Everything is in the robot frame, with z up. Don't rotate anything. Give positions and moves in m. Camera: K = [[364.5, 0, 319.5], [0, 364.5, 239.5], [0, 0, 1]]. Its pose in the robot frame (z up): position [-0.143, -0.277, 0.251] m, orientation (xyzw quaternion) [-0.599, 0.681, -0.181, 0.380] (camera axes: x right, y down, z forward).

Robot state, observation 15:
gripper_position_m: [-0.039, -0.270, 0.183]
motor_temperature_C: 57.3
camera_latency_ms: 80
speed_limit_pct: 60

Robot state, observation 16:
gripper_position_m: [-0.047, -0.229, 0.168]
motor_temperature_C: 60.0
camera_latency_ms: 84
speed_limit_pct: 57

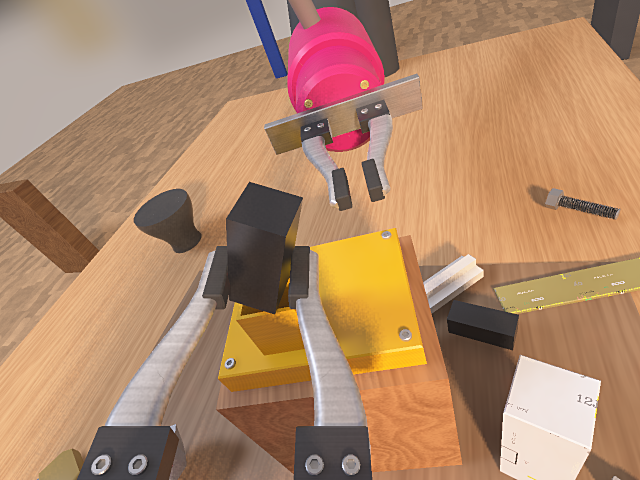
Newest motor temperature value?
60.0 C
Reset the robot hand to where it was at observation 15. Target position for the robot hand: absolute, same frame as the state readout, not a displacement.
[-0.039, -0.270, 0.183]
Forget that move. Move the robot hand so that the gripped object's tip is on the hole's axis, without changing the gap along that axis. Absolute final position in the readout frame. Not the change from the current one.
[-0.044, -0.229, 0.168]
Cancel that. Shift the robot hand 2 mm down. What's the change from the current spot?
[0.000, 0.000, -0.002]
